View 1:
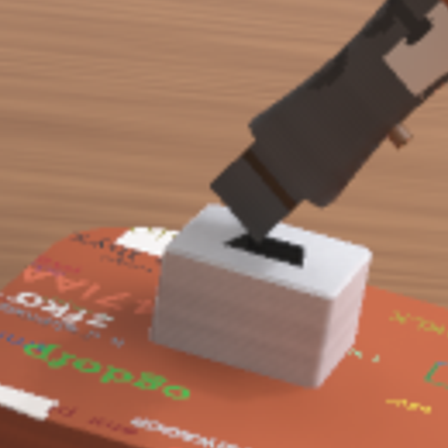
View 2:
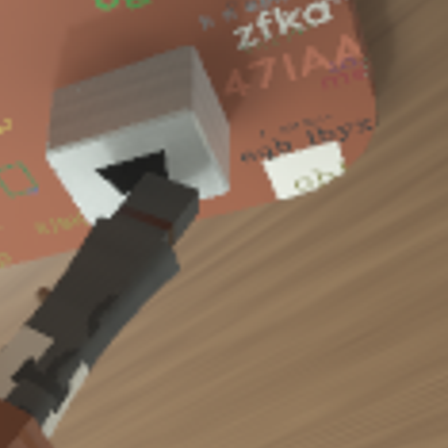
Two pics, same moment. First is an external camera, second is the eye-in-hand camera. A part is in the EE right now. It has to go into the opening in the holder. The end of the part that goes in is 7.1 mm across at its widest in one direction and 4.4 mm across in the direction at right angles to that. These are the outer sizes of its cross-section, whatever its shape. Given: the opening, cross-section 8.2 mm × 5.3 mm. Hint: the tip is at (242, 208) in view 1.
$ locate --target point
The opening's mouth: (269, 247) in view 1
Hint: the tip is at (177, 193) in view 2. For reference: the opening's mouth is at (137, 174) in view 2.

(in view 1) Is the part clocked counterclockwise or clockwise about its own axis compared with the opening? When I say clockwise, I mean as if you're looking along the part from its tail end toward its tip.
Clockwise
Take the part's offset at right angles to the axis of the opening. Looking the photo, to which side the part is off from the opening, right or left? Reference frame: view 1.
Left
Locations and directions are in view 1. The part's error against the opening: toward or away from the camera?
Away
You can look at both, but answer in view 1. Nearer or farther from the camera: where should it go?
nearer
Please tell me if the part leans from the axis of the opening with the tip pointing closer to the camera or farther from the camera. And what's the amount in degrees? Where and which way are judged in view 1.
Farther, 14 degrees
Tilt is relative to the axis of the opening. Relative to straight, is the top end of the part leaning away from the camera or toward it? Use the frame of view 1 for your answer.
It leans 14 degrees toward the camera.
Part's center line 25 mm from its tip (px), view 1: (414, 44)
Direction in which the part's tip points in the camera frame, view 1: [-0.68, 0.51, 0.52]
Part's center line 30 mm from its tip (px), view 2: (15, 400)
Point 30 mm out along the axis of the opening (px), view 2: (125, 407)
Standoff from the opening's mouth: 2 mm
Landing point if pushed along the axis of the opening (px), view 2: (177, 179)
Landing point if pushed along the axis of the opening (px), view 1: (239, 228)
